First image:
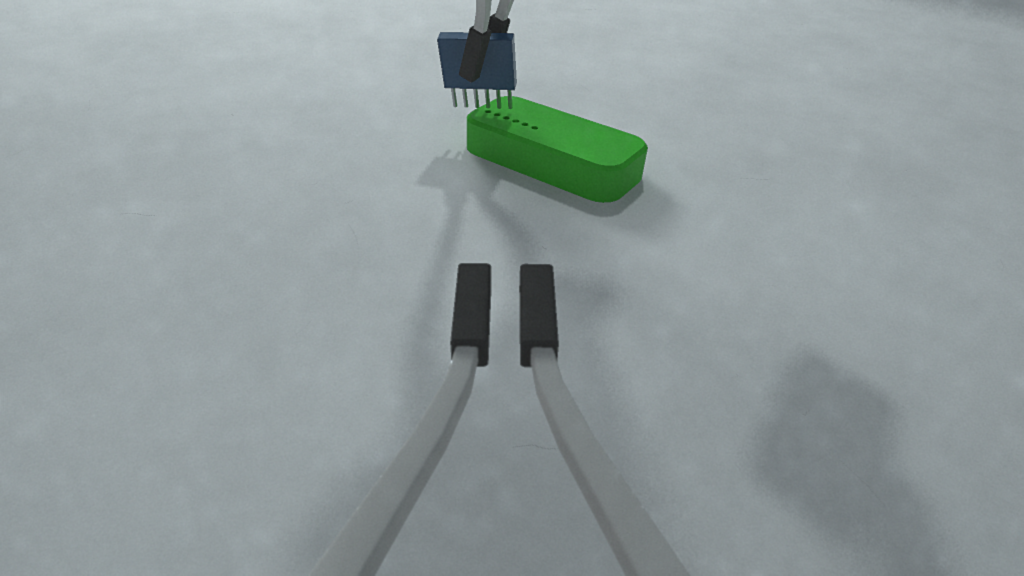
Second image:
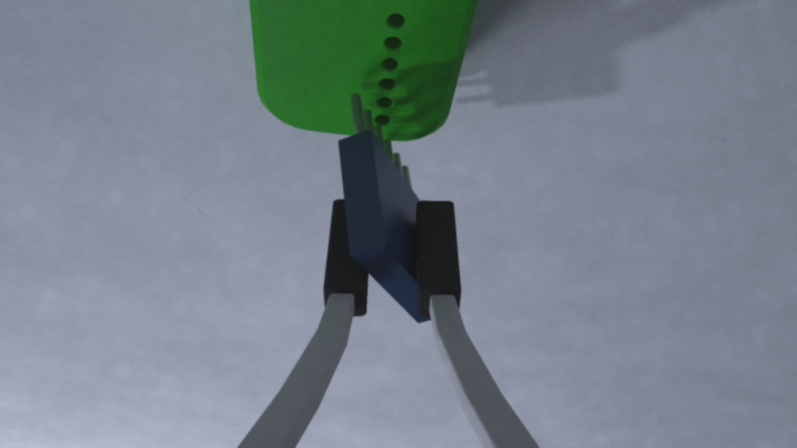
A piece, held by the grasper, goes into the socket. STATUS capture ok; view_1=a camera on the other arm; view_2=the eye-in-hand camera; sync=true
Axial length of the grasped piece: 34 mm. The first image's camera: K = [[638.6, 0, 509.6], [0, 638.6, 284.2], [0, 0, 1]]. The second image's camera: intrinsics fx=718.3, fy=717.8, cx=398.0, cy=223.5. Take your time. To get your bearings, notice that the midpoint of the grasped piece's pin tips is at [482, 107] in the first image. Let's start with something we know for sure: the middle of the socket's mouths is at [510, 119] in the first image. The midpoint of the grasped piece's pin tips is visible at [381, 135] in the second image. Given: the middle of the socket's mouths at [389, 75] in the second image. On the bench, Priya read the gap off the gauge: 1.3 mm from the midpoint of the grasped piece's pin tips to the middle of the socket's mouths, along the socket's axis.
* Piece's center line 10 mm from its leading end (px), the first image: [480, 87]
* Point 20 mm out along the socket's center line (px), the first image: [513, 75]
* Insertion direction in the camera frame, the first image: [-0.04, 0.78, 0.63]
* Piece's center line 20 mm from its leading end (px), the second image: [393, 221]
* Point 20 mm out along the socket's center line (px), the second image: [379, 165]
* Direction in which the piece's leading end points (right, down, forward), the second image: [-0.12, -0.85, 0.52]
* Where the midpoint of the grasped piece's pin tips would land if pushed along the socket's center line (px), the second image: [382, 130]
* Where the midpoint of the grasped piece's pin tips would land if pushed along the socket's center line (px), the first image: [482, 109]
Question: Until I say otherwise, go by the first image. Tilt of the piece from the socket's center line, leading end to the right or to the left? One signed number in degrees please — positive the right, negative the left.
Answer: 6
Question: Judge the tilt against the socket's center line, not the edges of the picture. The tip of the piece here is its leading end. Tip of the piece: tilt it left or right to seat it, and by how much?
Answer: Left by 6°
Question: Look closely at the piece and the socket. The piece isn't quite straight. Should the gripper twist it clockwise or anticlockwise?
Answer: clockwise
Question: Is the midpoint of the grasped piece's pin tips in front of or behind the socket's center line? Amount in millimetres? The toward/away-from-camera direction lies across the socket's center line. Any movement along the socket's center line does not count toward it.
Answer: 9.1 mm behind
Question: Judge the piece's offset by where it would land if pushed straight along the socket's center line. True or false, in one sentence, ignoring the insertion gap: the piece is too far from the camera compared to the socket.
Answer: True, it is too far from the camera.
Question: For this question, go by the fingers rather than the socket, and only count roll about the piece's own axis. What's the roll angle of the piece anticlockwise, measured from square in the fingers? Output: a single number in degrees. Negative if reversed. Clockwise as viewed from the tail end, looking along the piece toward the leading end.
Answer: 22
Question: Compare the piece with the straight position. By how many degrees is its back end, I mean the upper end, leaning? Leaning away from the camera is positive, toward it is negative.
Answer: -10°
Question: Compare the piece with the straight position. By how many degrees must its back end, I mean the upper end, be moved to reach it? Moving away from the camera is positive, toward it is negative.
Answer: +10°
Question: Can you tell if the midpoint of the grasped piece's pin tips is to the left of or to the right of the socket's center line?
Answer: Left
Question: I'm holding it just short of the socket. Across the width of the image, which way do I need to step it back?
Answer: To the right.
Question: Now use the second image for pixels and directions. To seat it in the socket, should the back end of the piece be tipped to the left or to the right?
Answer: left
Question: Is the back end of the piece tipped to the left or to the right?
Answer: right
